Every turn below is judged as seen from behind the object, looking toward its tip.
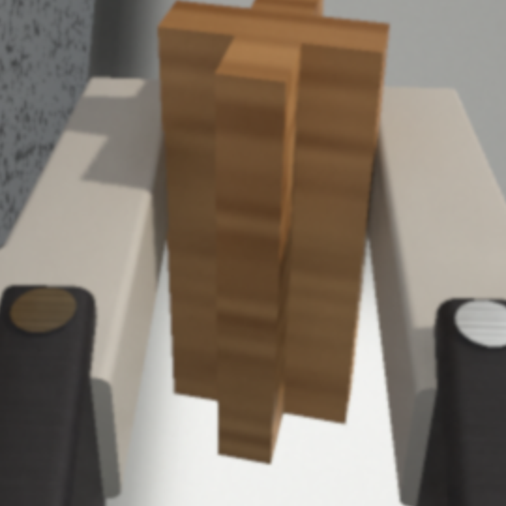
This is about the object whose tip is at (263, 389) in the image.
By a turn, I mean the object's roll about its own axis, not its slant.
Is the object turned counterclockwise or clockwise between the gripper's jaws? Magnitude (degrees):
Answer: clockwise, 10.7 degrees
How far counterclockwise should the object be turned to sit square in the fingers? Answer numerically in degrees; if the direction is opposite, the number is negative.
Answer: 10.7
